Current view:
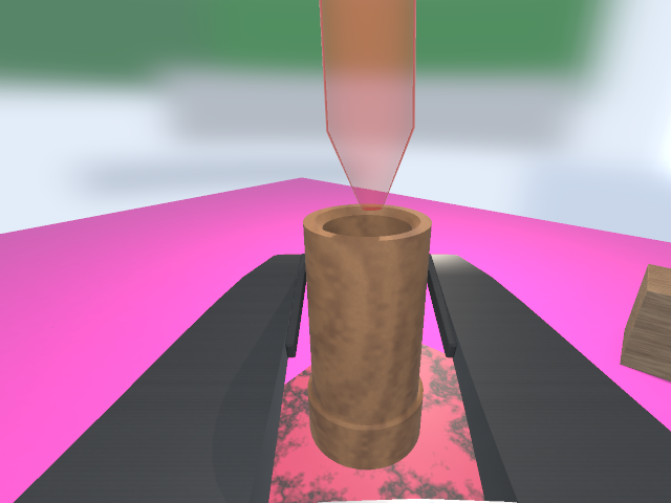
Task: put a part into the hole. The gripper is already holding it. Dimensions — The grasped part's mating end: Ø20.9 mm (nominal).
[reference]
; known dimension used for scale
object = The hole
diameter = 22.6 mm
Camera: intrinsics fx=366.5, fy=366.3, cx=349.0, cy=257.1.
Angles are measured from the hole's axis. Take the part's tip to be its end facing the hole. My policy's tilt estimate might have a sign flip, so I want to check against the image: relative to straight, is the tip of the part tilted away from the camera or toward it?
The tip is tilted toward the camera.
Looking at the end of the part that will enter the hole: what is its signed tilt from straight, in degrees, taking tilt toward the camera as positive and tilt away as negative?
6°
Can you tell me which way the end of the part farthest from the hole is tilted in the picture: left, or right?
Left
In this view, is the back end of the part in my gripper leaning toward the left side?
Yes
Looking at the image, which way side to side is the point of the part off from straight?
Right
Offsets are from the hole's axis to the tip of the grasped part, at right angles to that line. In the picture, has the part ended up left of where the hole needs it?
No
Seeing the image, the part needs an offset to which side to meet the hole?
The left
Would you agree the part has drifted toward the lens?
No
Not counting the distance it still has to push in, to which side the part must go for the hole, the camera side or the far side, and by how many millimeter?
To the camera side, 1.5 mm.
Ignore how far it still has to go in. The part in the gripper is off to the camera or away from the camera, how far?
Away from the camera, 1.5 mm.
